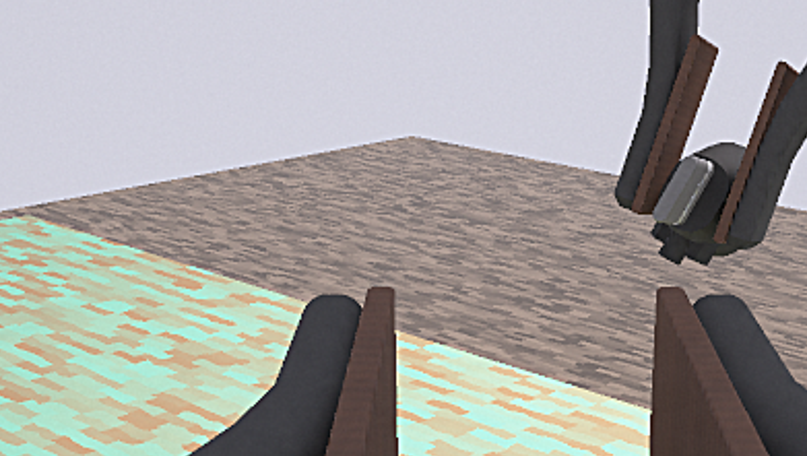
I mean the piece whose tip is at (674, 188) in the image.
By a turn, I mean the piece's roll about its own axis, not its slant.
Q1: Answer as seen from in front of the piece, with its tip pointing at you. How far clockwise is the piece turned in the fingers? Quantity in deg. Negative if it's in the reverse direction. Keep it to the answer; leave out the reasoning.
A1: 11
